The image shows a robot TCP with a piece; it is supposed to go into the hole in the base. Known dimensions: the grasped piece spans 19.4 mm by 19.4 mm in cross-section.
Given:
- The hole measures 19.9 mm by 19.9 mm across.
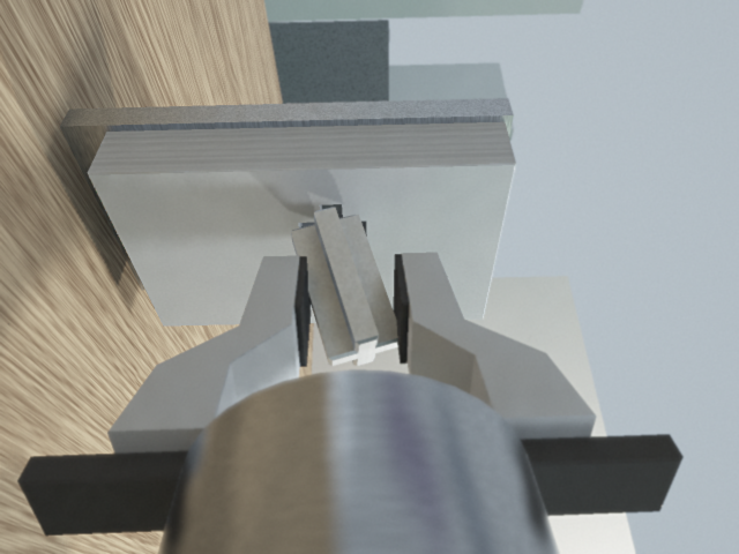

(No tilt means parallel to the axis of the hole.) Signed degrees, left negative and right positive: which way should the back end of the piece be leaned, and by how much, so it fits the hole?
-18°
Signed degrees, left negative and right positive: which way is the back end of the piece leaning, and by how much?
+18°
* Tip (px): (324, 225)
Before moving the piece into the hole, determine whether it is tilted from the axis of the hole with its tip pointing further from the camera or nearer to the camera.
Nearer
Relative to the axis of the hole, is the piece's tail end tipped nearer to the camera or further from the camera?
Further
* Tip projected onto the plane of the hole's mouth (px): (325, 212)
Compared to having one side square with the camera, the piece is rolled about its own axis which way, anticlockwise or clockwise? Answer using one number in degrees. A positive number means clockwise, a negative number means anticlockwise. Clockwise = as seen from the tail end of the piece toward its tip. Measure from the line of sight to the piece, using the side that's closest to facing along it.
8
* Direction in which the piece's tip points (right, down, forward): [-0.30, -0.87, 0.39]
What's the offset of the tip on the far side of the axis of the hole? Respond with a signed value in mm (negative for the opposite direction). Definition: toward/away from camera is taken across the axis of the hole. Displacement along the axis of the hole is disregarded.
-7
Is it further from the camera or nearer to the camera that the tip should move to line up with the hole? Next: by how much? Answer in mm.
7 mm further
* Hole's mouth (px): (333, 229)
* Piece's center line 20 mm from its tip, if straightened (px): (321, 280)
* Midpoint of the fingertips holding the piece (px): (351, 284)
